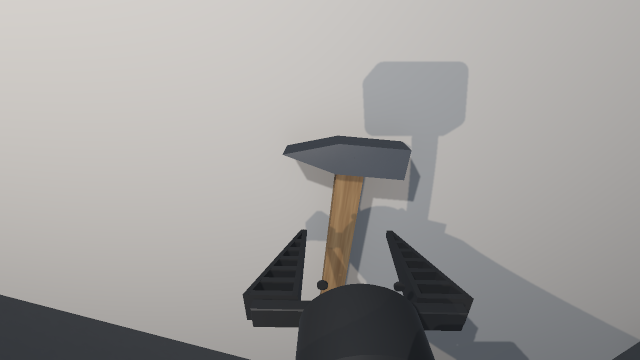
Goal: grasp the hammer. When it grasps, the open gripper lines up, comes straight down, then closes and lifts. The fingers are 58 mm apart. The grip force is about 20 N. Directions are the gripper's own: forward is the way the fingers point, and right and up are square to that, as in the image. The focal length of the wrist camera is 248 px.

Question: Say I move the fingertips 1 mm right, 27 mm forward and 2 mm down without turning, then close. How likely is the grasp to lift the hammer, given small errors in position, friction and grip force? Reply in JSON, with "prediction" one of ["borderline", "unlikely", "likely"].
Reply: {"prediction": "borderline"}

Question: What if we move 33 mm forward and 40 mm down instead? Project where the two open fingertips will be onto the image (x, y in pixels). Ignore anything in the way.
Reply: (310, 246) and (373, 247)

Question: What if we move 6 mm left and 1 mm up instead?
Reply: (298, 230) and (378, 232)

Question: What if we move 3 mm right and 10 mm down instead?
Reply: (311, 243) and (389, 244)

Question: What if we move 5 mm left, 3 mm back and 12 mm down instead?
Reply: (299, 248) and (378, 249)

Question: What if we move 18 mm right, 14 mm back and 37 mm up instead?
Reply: (333, 197) and (427, 198)

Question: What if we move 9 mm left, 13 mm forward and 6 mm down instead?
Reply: (297, 228) and (370, 229)
